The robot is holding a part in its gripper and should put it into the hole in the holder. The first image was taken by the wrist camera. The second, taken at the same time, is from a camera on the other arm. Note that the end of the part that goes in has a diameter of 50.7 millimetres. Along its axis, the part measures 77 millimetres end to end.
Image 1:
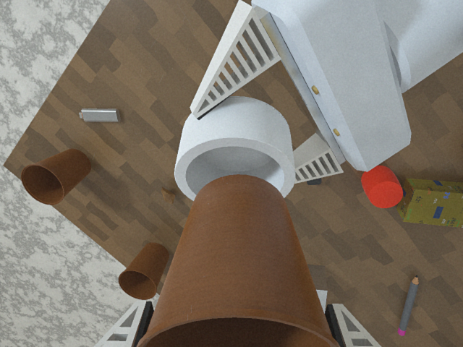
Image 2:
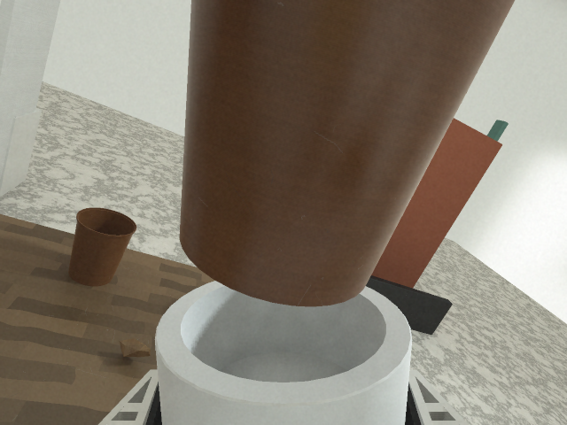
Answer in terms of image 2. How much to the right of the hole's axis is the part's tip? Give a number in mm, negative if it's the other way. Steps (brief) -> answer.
Leading end at [276, 244], hole at [283, 315]
Gap along the axis ≈ 22.1 mm
Pushed straight in, it lands at [276, 319]
Its miss has a component of 6.5 px left
Scale that way ≈ 3.51 px/mm
Offset = 6.5 / 3.51 = 1.9 mm
Answer: -1.9
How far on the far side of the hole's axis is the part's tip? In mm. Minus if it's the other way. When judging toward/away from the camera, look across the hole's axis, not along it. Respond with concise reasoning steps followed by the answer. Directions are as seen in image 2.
Image 2: leading end at [276, 244], hole at [283, 315]
Image 1: leading end at [239, 213], hole at [234, 180]
Let g be the gap along the axis, d the offset away from image 2's camera, and s the offset to the right in image 2
s ≈ -1.9 mm
In image 2 it looks 18.2 mm out along the axis: 0.88 g + 0.48 d = 18.2
In image 1 it looks 3.1 mm across the axis (right is positive): -0.82 d - 0.57 s = 3.1
Solving: g = 22.0 mm, d = -2.5 mm
Answer: -2.5
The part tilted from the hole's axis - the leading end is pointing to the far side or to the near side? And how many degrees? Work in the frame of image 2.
far side, 10°
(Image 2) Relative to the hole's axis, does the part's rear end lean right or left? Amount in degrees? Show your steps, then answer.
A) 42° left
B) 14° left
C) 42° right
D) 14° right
Leading end at [276, 244]
50 mm back along its center line: [330, 46]
If it were straight, that would be at [275, 44]
The difference has a component of 52.7 px right
At about 4.4 px/mm, that's 52.7 / 4.4 = 12.0 mm
Its rear end leans asin(12.0 / 50) = 14° that way, so its leading end points left
Answer: D
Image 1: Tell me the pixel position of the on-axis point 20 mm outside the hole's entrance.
[233, 209]
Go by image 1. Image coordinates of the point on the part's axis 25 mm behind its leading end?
[239, 249]
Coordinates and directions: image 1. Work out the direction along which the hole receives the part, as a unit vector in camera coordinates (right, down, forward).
[0.04, -0.77, 0.63]
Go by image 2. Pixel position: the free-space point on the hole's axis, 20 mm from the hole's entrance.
[283, 249]
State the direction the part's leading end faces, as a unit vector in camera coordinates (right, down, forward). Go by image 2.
[-0.24, 0.90, 0.37]
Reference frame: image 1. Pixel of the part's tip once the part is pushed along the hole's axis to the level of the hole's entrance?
[240, 181]
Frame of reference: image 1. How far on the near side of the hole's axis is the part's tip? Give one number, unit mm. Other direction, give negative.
-0.1
